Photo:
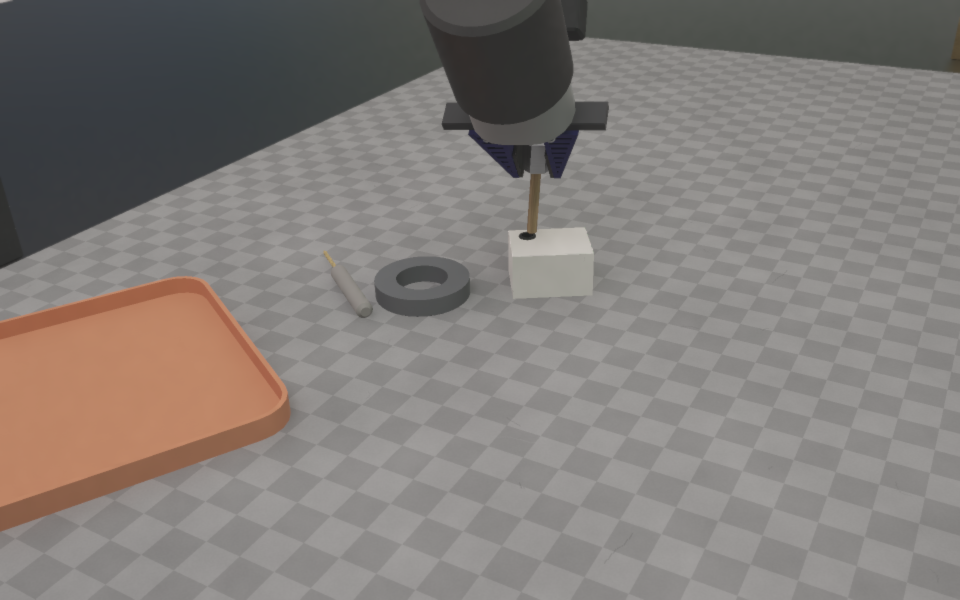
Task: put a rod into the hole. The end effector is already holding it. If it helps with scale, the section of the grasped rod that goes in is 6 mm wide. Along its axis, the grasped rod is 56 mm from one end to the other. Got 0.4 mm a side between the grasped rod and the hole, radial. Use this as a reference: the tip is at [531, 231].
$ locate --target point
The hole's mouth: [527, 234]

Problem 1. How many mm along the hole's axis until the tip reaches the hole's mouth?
3 mm

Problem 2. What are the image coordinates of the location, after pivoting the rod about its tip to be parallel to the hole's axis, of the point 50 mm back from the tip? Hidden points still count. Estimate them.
[531, 151]

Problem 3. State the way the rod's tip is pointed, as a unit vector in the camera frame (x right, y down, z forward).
[-0.04, 0.88, 0.48]

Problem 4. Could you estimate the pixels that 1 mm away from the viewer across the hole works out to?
0.7

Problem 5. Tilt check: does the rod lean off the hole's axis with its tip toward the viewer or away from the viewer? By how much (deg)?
0 deg

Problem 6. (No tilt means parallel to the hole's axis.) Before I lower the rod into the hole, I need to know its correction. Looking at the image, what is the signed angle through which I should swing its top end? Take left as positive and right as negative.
4°

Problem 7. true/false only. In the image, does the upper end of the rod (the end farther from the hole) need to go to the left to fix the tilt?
true

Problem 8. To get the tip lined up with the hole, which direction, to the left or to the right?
left

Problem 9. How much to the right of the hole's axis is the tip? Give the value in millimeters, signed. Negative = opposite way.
3

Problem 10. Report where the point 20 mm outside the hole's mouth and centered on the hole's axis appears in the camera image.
[527, 204]

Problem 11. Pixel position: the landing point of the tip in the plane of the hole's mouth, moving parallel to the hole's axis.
[531, 237]

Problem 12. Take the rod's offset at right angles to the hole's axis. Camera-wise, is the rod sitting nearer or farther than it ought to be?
nearer
